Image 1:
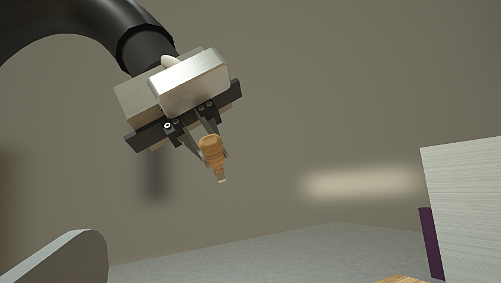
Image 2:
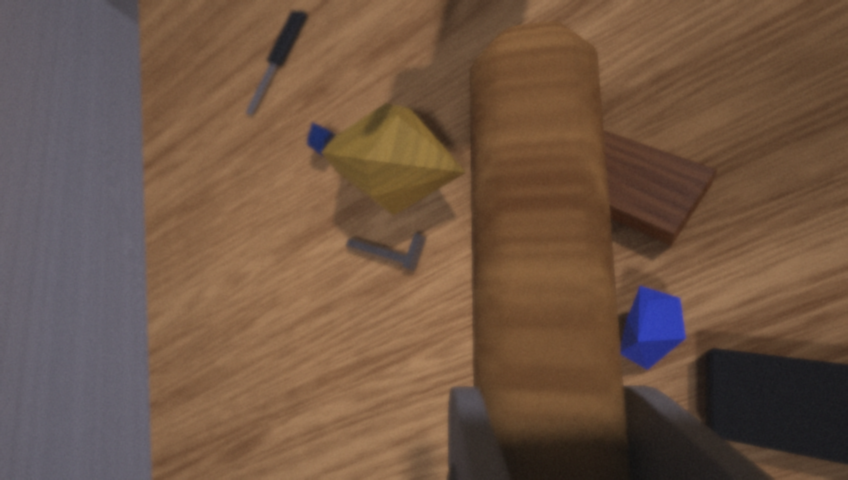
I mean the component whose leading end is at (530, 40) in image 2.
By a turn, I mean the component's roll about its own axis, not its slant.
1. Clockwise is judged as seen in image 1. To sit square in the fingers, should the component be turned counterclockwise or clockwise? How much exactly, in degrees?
13° counterclockwise
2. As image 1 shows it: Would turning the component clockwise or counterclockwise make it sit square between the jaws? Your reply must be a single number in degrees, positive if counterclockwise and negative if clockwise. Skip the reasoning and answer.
13
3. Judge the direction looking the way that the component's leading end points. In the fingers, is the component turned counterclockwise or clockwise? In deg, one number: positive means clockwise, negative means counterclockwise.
-13
